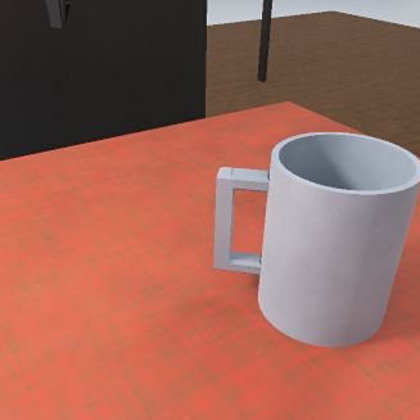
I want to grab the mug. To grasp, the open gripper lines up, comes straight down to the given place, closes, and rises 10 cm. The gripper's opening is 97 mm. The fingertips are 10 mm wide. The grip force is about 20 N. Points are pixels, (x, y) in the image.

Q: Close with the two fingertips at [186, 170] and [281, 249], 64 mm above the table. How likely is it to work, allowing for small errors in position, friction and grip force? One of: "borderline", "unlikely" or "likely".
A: borderline
